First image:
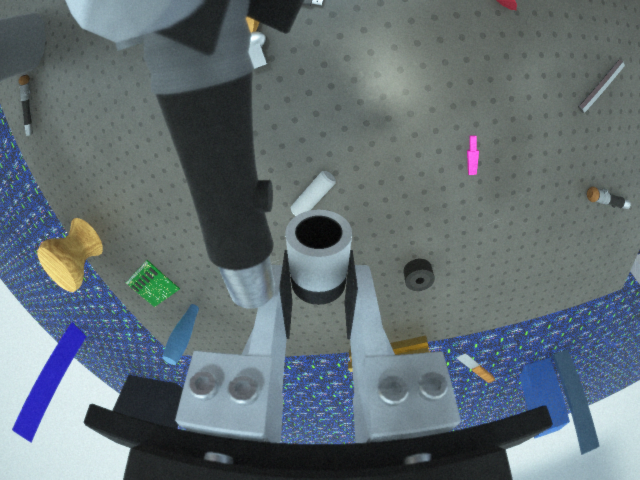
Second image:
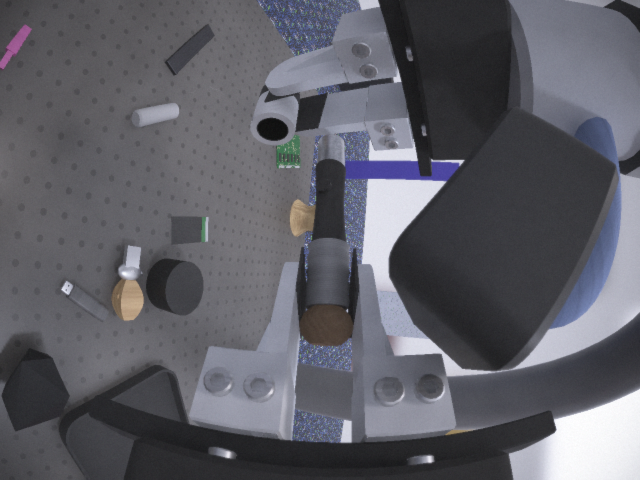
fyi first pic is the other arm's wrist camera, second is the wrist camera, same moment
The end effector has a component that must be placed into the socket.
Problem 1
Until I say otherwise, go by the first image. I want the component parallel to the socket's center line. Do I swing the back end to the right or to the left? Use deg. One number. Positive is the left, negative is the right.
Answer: 0
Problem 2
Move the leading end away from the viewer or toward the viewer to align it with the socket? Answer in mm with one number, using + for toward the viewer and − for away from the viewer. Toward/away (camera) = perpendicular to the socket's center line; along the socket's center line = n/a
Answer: -16
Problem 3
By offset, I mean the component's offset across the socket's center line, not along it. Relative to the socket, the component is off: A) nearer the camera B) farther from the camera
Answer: A
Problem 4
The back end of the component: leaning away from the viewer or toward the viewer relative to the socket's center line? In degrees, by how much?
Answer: 0 degrees
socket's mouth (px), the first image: [318, 231]
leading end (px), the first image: [252, 289]
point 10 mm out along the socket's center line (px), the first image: [318, 202]
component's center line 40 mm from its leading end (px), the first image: [209, 119]
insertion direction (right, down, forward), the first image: [-0.01, 0.69, 0.73]
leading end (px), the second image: [331, 142]
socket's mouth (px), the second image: [272, 129]
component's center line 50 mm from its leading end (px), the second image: [328, 258]
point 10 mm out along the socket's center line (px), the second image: [268, 147]
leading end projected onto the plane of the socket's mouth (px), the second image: [331, 142]
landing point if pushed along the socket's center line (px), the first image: [252, 290]
